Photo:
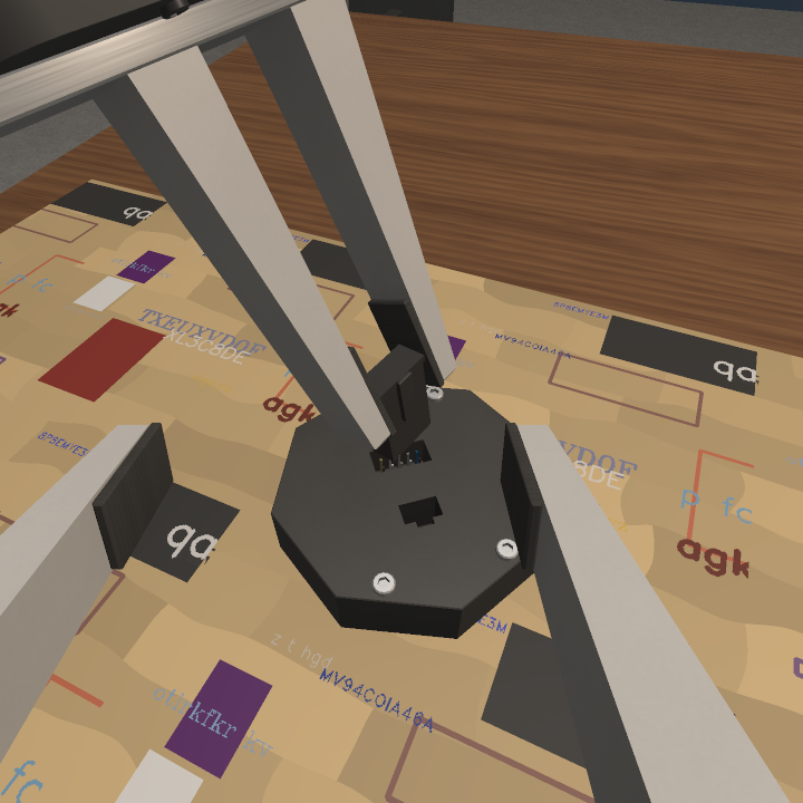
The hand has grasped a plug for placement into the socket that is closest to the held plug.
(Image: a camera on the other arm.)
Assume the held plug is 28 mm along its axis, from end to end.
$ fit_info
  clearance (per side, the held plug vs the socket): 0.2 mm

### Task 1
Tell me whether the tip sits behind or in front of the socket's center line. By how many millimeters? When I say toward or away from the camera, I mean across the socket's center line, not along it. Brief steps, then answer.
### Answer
Tip at (401, 437), socket at (400, 456)
Gap along the axis ≈ 11.5 mm
Pushed straight in, it lands at (401, 460)
Its miss has a component of 4.0 px toward the viewer
Scale that way ≈ 2.5 px/mm
Offset = 4.0 / 2.5 = 1.6 mm
Answer: 1.6 mm in front
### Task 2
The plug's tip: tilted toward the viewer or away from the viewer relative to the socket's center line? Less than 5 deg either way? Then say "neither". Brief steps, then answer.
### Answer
Tip at (401, 437)
20 mm back along its center line: (393, 390)
If it were straight, that would be at (402, 390)
The difference has a component of 0.9 px away from the viewer
At about 2.57 px/mm, that's 0.9 / 2.57 = 0.4 mm
Its rear end leans asin(0.4 / 20) = 1° that way, so its tip points toward the viewer
Answer: neither
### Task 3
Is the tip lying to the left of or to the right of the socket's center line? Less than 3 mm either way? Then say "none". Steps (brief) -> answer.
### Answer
Tip at (401, 437), socket at (400, 456)
Gap along the axis ≈ 11.5 mm
Pushed straight in, it lands at (401, 460)
Its miss has a component of 1.6 px to the right
Scale that way ≈ 3.15 px/mm
Offset = 1.6 / 3.15 = 0.5 mm
Answer: none
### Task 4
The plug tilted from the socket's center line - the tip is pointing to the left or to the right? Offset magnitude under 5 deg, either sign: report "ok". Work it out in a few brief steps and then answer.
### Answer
Tip at (401, 437)
20 mm back along its center line: (393, 390)
If it were straight, that would be at (402, 390)
The difference has a component of 8.8 px to the left
At about 3.59 px/mm, that's 8.8 / 3.59 = 2.5 mm
Its rear end leans asin(2.5 / 20) = 7° that way, so its tip points to the right
Answer: right
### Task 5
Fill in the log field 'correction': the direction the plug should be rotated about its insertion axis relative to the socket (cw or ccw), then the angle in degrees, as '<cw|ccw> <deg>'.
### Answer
cw 34
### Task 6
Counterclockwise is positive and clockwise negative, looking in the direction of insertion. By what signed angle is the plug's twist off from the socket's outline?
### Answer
+34°
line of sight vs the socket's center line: 38 deg
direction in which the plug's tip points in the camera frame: [0.12, 0.69, 0.71]
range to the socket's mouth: 19.2 cm
